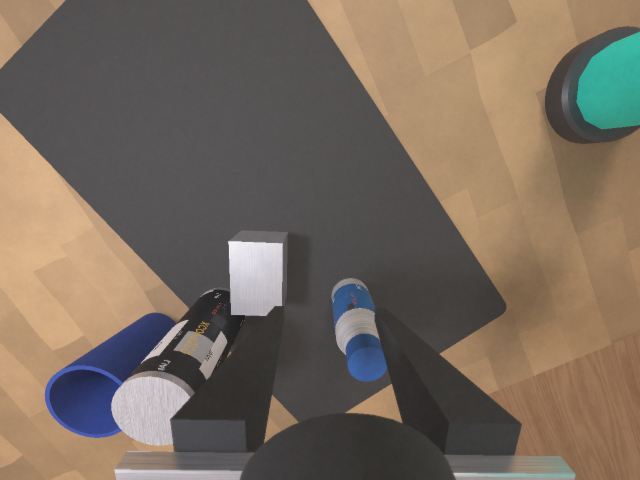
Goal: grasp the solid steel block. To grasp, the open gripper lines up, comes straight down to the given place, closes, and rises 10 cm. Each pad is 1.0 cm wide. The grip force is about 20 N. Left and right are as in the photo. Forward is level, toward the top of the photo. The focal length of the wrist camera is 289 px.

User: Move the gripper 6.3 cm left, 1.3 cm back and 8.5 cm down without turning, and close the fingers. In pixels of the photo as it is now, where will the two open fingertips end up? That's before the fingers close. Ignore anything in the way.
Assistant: [225, 279] and [287, 281]

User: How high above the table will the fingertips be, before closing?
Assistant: 3.8 cm

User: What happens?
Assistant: It's held firmly, and lifts cleanly.
